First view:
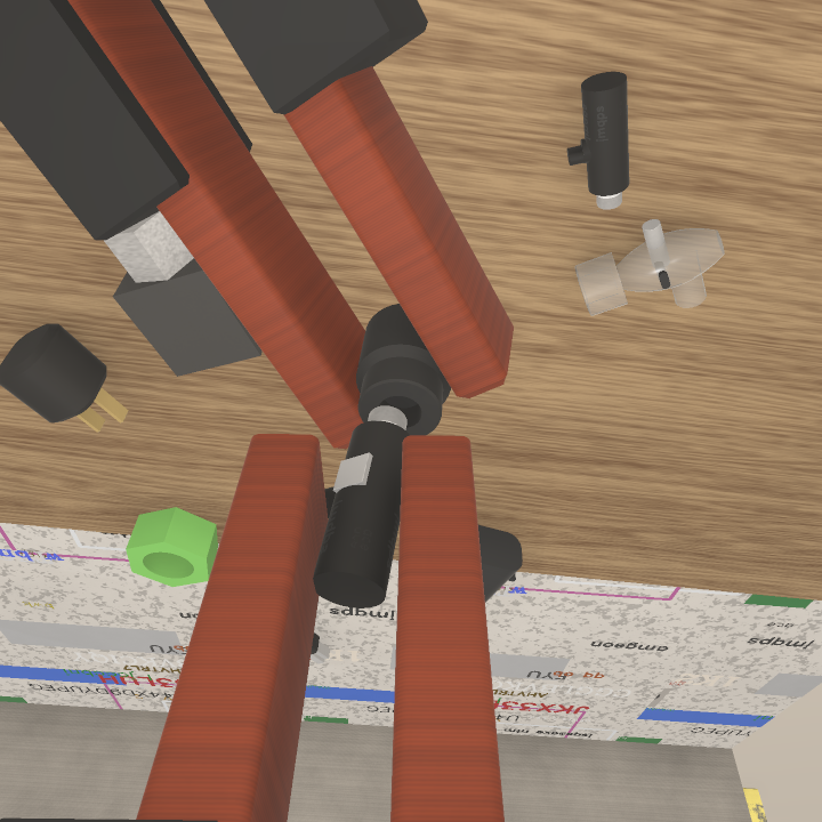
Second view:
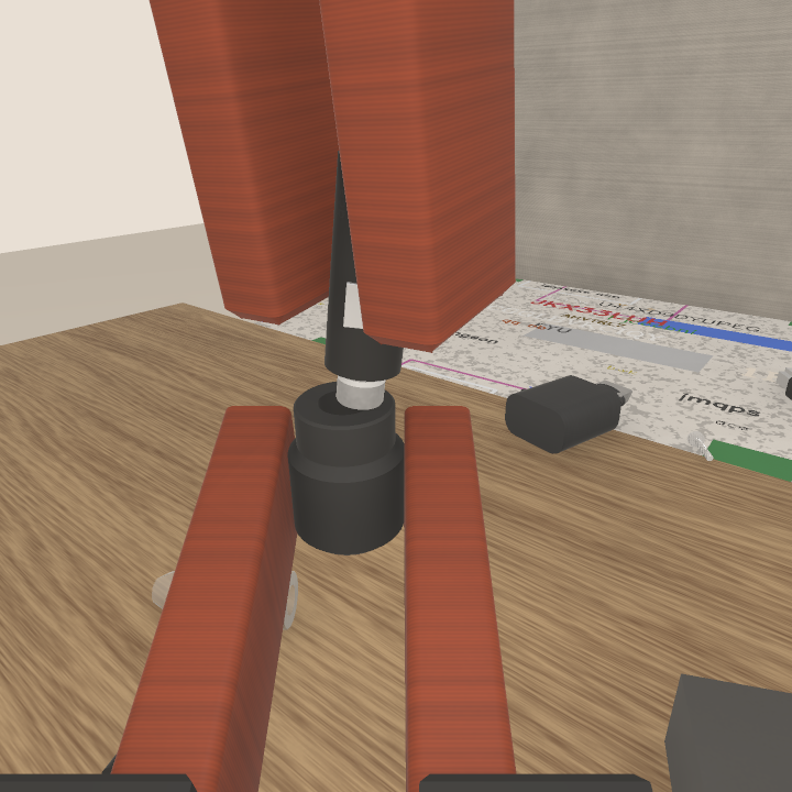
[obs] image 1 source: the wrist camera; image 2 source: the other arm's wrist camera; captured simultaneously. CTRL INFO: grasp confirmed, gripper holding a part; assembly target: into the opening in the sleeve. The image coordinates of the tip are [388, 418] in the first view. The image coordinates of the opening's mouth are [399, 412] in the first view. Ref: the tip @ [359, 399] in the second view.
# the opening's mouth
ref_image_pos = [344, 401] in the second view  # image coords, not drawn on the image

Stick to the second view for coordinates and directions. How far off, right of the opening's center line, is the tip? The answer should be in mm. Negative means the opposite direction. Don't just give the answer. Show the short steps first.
Tip at [359, 399], opening at [344, 401]
Gap along the axis ≈ 0.5 mm
Pushed straight in, it lands at [359, 402]
Its miss has a component of 15.2 px right
Scale that way ≈ 6.52 px/mm
Offset = 15.2 / 6.52 = 2.3 mm
Final answer: 2.3
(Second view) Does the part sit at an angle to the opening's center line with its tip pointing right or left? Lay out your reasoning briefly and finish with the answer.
Tip at [359, 399]
10 mm back along its center line: [365, 338]
If it were straight, that would be at [357, 338]
The difference has a component of 7.7 px right
At about 6.86 px/mm, that's 7.7 / 6.86 = 1.1 mm
Its rear end leans asin(1.1 / 10) = 6° that way, so its tip points left
Final answer: Left
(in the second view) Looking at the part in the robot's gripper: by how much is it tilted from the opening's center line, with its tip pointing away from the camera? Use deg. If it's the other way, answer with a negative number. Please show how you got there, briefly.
Tip at [359, 399]
10 mm back along its center line: [365, 338]
If it were straight, that would be at [357, 338]
The difference has a component of 0.6 px away from the camera
At about 2.62 px/mm, that's 0.6 / 2.62 = 0.2 mm
Its rear end leans asin(0.2 / 10) = 1° that way, so its tip points toward the camera
Final answer: -1
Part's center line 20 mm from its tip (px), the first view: [367, 507]
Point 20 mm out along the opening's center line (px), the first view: [388, 495]
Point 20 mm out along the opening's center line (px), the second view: [338, 275]
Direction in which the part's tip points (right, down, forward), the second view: [-0.11, 0.89, 0.44]
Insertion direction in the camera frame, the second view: [0.00, 0.88, 0.47]
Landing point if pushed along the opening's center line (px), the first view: [388, 416]
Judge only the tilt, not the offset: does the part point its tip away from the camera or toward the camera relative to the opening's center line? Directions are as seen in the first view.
Toward
